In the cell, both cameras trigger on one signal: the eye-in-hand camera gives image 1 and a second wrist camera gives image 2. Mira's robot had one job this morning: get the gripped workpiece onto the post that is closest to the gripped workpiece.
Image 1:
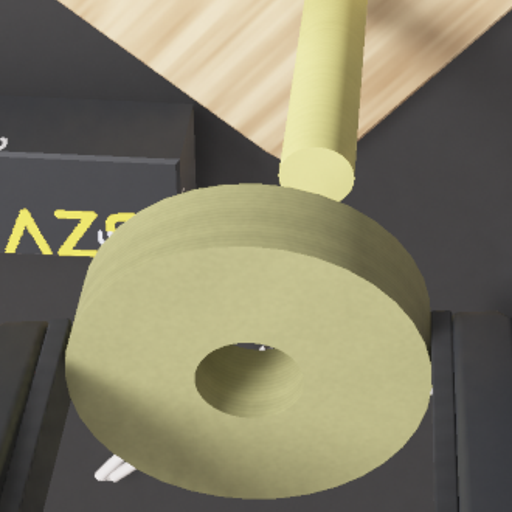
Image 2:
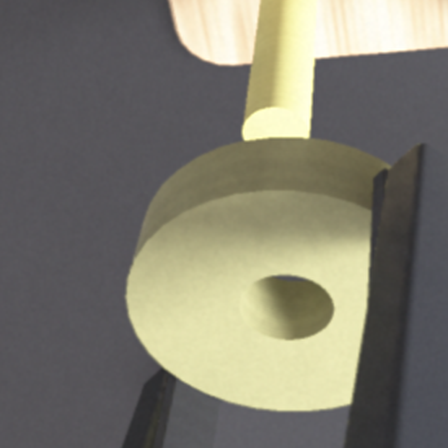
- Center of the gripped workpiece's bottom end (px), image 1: x=257, y=313
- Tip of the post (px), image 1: x=316, y=177
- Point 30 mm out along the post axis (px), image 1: x=296, y=354
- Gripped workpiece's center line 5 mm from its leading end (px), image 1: x=253, y=348
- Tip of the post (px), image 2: x=275, y=132
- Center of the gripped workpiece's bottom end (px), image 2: x=294, y=249
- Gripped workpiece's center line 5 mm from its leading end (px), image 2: x=290, y=279
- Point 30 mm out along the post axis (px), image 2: x=260, y=294
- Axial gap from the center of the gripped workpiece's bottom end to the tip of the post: 25.2 mm
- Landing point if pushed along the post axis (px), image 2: x=303, y=118
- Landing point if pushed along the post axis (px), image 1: x=278, y=169
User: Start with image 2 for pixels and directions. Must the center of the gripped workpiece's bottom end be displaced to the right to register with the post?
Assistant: No
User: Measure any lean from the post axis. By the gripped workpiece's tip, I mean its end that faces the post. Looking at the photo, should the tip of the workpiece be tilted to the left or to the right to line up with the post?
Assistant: To the left.
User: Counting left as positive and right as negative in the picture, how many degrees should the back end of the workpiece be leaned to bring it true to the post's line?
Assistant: -2°
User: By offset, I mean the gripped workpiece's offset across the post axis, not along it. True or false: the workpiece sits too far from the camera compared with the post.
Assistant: False
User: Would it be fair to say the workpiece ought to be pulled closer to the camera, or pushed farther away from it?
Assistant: pushed
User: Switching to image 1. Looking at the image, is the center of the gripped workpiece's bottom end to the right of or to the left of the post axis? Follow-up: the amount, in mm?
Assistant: 4.9 mm left
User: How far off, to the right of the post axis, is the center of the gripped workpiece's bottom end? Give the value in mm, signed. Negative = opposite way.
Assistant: -4.9
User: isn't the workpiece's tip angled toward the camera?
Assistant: yes
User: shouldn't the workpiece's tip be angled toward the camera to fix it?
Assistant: no
